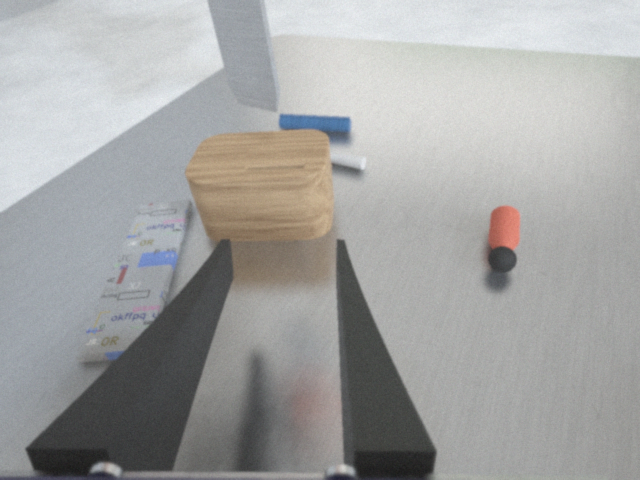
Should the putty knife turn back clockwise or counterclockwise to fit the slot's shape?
counterclockwise
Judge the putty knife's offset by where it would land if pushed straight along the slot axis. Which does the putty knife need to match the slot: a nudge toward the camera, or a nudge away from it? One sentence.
It needs a nudge away from the camera.
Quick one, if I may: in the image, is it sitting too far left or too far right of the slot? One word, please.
left
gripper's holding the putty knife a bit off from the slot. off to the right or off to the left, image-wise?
to the left
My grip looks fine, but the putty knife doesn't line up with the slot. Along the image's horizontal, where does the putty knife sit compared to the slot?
To the left of it.
